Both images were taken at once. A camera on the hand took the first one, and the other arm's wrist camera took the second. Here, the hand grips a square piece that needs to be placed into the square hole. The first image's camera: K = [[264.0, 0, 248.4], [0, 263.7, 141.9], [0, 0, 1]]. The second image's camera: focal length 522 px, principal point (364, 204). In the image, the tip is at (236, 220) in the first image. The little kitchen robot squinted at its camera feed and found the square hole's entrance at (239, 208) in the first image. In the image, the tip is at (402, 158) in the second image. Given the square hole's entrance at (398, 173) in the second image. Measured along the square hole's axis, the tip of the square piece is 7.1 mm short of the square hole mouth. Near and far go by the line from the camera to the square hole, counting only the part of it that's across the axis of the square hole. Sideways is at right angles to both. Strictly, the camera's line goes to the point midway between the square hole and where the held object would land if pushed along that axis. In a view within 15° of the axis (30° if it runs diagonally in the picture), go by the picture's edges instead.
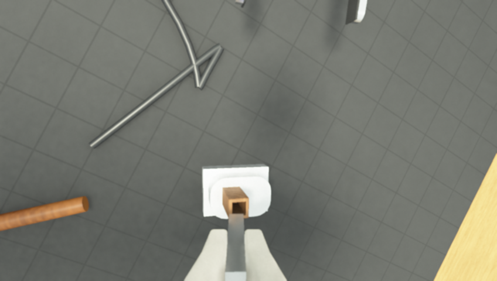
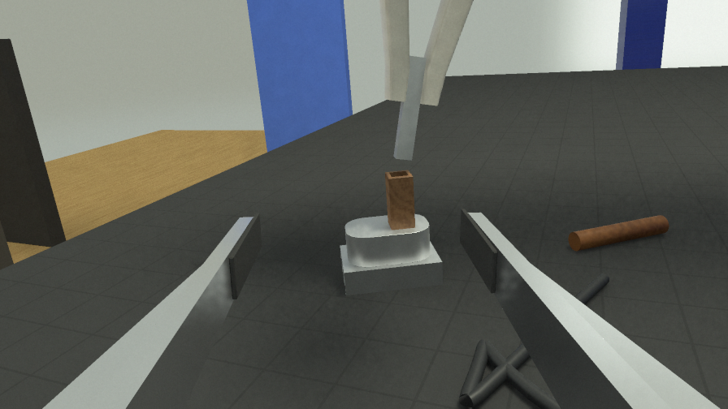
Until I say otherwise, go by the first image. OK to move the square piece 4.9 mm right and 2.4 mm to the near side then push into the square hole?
No. Swing the square piece's back end 12 deg right, pivoting on its tip. Then make that move, and guide it straight in.
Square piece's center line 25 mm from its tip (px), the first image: (235, 243)
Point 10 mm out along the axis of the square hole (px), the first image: (242, 214)
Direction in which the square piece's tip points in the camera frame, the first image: [-0.04, -0.18, 0.98]
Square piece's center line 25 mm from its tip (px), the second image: (409, 111)
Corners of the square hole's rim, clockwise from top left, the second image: (389, 172), (405, 171), (408, 175), (391, 177)
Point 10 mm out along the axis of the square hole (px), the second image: (397, 155)
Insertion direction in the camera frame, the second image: [0.07, 0.94, 0.32]
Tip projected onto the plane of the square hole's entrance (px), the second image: (403, 171)
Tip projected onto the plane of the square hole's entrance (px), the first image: (234, 216)

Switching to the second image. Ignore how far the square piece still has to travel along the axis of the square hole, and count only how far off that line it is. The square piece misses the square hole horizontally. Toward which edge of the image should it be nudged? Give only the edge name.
left

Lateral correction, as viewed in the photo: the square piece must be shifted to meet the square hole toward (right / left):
Left
